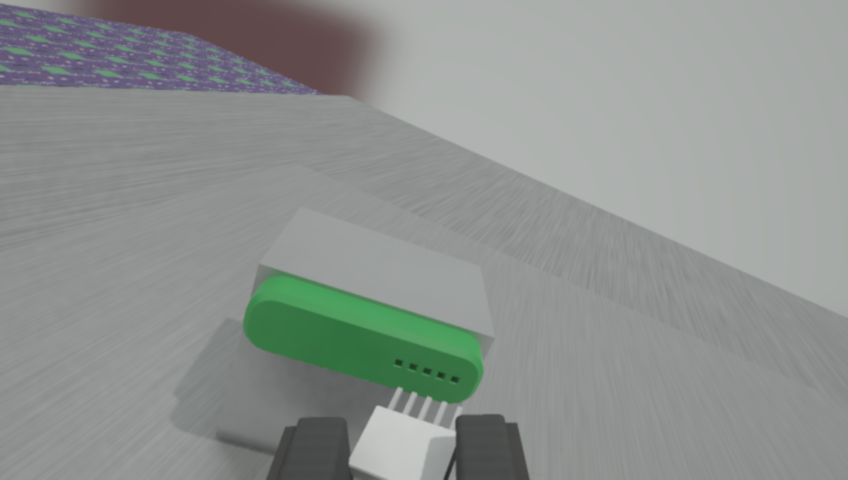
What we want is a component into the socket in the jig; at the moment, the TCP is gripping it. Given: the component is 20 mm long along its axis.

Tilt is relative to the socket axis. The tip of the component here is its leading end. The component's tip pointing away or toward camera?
toward
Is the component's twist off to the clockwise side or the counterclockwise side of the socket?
counterclockwise
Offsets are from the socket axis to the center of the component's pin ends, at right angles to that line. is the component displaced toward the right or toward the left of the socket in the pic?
toward the right
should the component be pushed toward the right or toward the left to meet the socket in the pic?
toward the left
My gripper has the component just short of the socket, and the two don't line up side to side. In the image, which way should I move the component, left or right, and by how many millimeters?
Left, 0.7 mm
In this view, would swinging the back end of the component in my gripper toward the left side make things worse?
Yes
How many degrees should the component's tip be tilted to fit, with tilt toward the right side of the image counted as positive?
-21.7°
